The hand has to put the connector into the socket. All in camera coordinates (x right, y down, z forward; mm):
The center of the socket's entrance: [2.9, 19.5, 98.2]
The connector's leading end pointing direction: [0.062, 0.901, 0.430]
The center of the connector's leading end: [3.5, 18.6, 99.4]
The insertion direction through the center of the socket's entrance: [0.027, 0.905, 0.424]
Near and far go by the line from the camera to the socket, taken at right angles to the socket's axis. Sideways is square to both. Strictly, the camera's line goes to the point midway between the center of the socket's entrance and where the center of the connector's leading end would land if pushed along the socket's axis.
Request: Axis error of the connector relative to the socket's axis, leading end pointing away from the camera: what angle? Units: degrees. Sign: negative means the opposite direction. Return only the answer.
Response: 1
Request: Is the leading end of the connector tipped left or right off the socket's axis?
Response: right
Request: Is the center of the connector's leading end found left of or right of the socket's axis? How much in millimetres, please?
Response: right, 1 mm
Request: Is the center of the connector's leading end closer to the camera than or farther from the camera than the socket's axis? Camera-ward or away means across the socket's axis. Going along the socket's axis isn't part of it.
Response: farther
